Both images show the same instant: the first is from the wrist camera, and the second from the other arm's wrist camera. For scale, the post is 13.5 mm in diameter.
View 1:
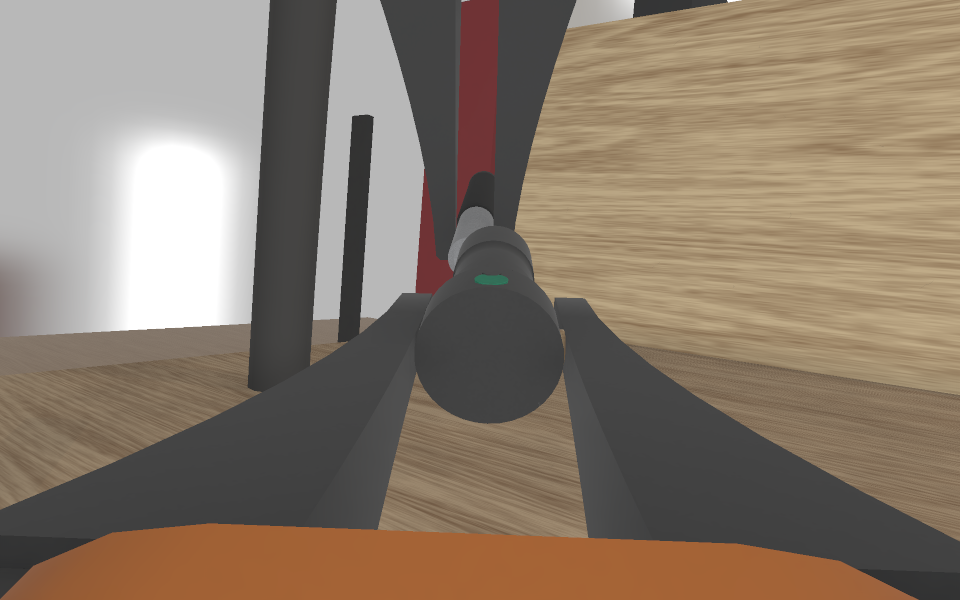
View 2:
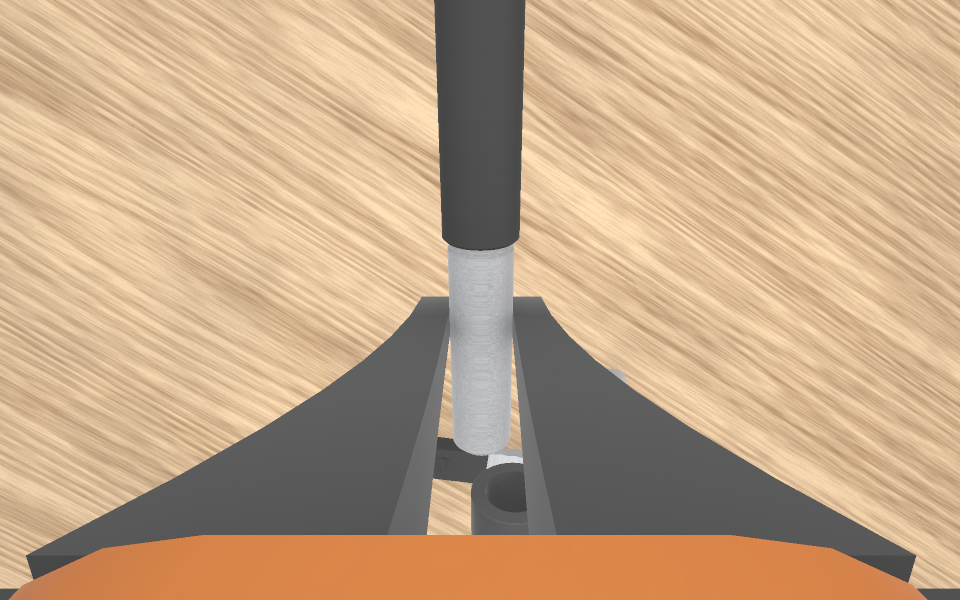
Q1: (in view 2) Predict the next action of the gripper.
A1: Move the held piece 7.9 mm to the left and 3.2 mm further from the camera. Then guide it straight on.
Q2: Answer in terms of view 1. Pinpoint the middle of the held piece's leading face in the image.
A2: [494, 261]
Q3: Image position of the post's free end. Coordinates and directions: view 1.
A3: [469, 260]
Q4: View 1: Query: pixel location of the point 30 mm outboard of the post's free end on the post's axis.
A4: [462, 293]
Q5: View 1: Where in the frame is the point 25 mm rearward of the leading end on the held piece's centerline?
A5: [492, 289]
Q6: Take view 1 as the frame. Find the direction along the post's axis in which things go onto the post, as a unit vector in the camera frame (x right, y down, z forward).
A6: [0.03, -0.34, 0.94]
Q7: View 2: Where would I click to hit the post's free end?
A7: [481, 442]
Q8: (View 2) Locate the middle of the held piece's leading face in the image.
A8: [514, 490]
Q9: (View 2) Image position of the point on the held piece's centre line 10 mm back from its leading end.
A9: [513, 522]
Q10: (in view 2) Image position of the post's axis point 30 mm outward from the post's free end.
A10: [482, 535]
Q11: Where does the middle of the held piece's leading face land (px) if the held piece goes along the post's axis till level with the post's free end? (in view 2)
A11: [515, 451]
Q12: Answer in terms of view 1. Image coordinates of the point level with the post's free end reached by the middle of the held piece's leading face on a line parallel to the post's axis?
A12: [495, 250]
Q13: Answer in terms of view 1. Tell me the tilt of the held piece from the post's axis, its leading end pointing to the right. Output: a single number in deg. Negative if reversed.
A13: 0.1
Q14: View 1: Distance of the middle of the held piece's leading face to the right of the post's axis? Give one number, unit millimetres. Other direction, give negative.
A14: 7.4
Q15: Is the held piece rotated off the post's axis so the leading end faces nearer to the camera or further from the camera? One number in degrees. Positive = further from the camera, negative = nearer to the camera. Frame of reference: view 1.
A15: 0.6
